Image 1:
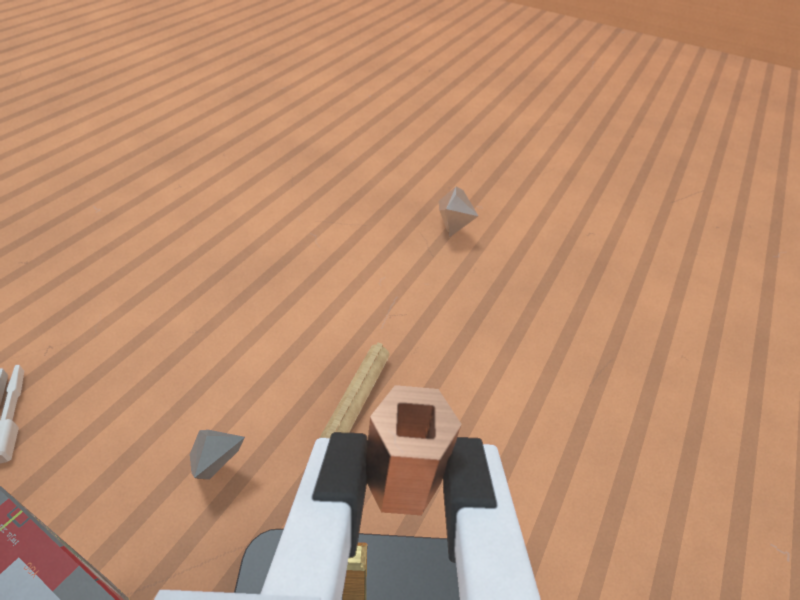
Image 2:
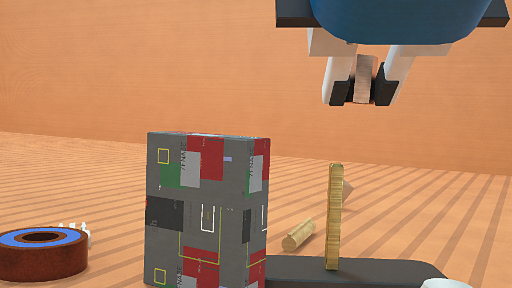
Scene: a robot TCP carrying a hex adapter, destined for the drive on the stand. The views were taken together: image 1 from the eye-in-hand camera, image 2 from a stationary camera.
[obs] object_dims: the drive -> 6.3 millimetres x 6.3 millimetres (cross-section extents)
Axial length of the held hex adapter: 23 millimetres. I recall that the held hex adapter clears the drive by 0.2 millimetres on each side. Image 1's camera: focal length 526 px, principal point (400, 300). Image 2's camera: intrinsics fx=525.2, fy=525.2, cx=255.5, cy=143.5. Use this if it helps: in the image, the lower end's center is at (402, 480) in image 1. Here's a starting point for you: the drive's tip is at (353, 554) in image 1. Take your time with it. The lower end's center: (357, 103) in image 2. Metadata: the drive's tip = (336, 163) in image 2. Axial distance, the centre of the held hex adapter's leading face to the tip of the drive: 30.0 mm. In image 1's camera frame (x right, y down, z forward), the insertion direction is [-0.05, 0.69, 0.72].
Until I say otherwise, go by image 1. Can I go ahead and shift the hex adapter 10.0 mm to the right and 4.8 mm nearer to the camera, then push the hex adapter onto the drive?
Not yet. That move goes the wrong way. Swing the hex adapter's top 3° to the left, pivoting on its lower end. Shift the hex adapter 10.0 mm to the left and 4.8 mm nearer to the camera. Then guide it straight on.

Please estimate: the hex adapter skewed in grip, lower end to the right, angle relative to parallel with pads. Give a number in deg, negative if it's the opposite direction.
-5
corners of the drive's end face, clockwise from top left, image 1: (343, 542), (364, 543), (363, 566), (340, 565)
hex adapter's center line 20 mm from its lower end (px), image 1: (413, 430)
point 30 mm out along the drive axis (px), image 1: (351, 502)
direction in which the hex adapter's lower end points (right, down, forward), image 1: [-0.10, 0.69, 0.72]
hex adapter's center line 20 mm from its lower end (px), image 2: (361, 63)
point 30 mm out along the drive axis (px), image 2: (339, 102)
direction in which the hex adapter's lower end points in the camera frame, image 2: [-0.08, 0.99, 0.07]
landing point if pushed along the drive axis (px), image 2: (354, 163)
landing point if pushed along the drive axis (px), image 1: (395, 534)

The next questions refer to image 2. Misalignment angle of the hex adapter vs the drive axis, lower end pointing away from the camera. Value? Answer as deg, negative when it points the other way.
-1
